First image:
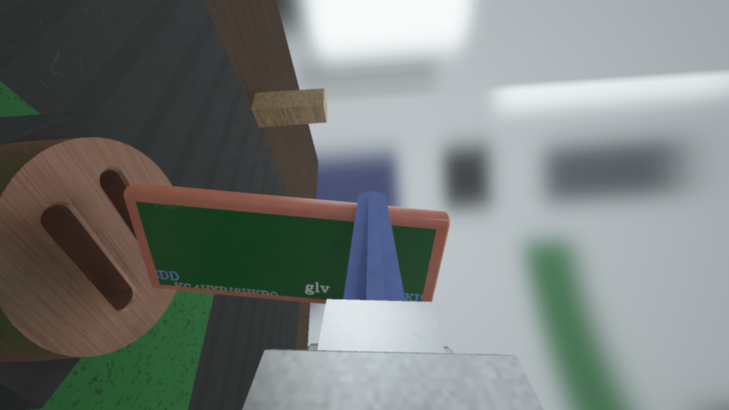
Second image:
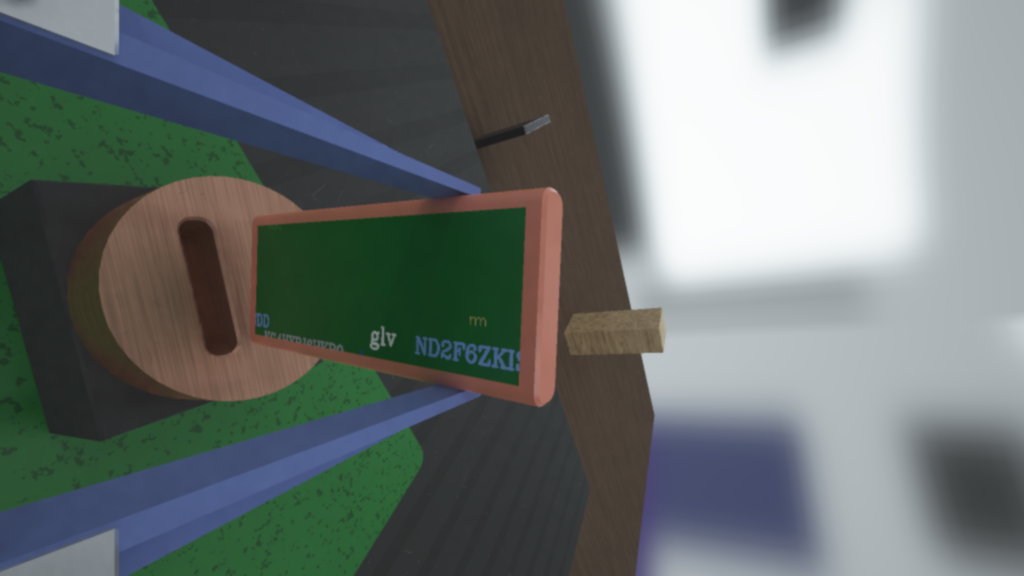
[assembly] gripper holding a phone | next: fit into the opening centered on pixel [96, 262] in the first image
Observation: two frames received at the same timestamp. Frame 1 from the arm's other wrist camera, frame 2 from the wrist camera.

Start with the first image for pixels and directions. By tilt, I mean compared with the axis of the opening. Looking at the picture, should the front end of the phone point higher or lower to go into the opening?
lower
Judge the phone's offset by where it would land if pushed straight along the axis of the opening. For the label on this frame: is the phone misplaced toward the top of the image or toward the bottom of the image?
Top
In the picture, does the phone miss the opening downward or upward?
It misses upward in the picture.
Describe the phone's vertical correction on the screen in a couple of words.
Move it down
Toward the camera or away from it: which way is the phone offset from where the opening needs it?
Away
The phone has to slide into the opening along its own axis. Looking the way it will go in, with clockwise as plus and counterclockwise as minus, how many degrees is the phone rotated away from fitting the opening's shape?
+9.0°
